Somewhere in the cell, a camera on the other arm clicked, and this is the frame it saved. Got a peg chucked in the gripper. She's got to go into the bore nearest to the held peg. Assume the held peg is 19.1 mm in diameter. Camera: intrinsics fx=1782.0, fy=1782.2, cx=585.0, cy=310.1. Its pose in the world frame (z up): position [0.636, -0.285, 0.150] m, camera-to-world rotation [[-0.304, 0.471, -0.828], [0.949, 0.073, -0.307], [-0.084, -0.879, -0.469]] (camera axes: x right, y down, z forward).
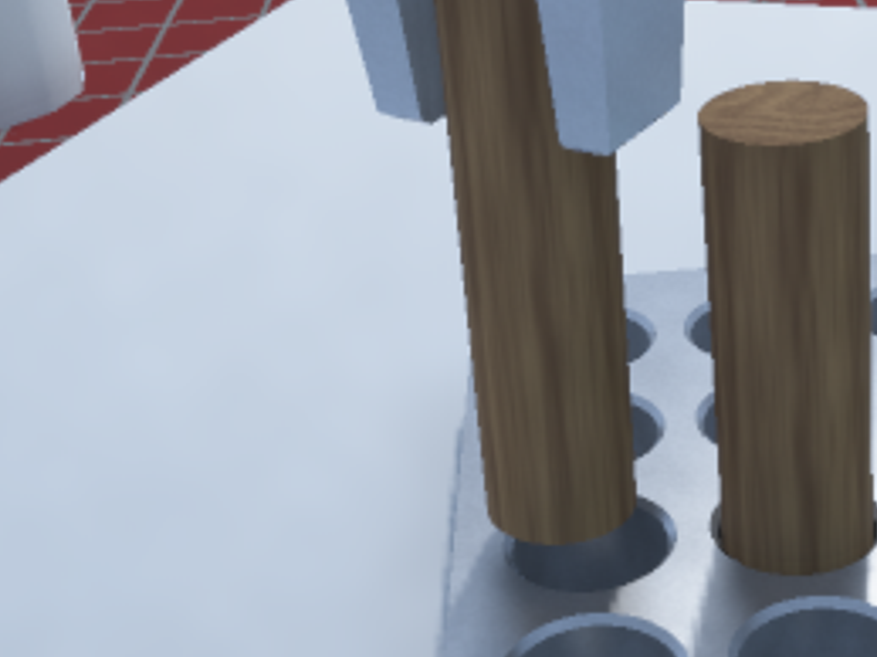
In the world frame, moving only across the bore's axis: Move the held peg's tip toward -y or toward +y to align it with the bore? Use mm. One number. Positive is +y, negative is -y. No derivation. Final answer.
3.6
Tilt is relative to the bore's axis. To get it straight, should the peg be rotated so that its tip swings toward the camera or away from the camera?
Away from the camera
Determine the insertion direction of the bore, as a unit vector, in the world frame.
[0.00, 0.00, -1.00]
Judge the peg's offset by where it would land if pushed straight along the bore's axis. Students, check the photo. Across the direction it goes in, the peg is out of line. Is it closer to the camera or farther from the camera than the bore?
Farther
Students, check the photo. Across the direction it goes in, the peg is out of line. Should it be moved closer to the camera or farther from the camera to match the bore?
Closer
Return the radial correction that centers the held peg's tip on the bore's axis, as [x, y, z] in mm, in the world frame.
[0.8, 3.6, 0.0]
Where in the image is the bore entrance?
(589, 538)
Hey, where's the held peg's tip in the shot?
(561, 502)
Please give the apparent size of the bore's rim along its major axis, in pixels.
158 px
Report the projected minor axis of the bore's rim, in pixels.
92 px
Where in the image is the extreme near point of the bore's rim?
(595, 586)
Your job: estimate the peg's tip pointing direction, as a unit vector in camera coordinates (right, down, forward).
[0.06, 0.89, 0.44]
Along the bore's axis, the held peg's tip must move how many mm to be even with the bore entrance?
4.6 mm
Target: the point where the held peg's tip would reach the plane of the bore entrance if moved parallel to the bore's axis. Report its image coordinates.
(565, 532)
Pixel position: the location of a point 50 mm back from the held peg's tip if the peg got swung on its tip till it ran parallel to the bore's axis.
(522, 139)
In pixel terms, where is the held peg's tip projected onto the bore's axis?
(586, 509)
